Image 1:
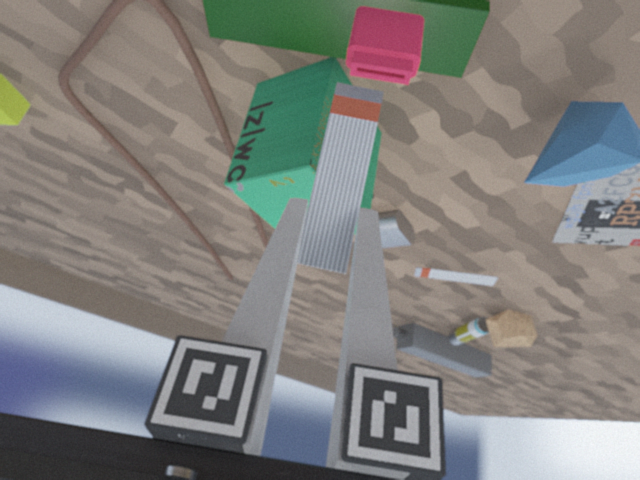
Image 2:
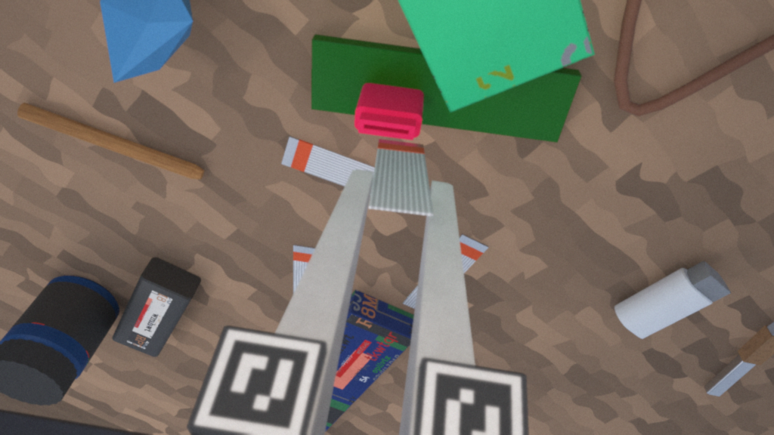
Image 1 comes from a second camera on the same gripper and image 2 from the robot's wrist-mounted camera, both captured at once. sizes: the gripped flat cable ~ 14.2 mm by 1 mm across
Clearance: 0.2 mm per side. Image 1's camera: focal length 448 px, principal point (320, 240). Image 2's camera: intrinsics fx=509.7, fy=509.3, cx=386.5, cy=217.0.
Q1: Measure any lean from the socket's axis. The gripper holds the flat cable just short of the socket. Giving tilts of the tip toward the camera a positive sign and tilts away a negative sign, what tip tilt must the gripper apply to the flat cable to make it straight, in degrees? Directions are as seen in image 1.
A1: -16°
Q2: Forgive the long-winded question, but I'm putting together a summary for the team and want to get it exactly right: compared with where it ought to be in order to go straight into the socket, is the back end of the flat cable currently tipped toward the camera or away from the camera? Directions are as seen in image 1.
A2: Away
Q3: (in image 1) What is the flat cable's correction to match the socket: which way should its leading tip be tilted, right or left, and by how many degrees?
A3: Left, 2 degrees
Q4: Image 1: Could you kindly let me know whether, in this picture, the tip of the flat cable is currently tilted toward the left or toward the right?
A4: The tip is tilted toward the right.
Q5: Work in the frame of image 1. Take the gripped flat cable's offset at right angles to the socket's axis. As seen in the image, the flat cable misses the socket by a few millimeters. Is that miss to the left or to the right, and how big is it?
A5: To the left, 5.3 mm
